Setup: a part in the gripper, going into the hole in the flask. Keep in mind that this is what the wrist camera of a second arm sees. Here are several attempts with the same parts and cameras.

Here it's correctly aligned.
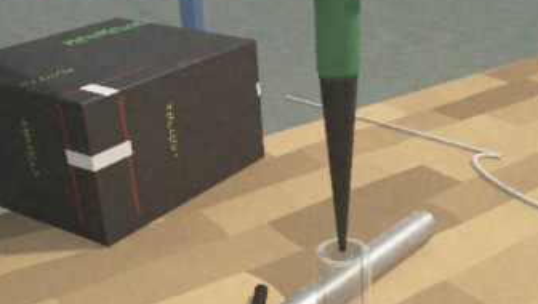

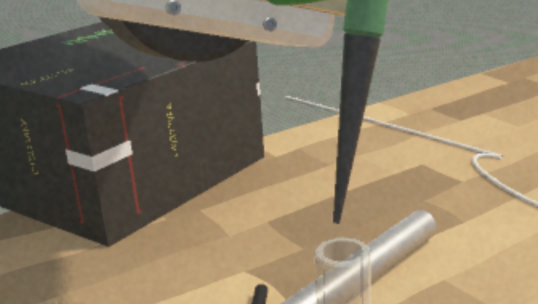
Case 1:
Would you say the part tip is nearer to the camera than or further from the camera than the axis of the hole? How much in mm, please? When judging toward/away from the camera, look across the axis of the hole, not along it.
Further, 1.0 mm
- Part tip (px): (336, 222)
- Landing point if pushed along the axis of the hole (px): (337, 248)
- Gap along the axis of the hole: 6.6 mm
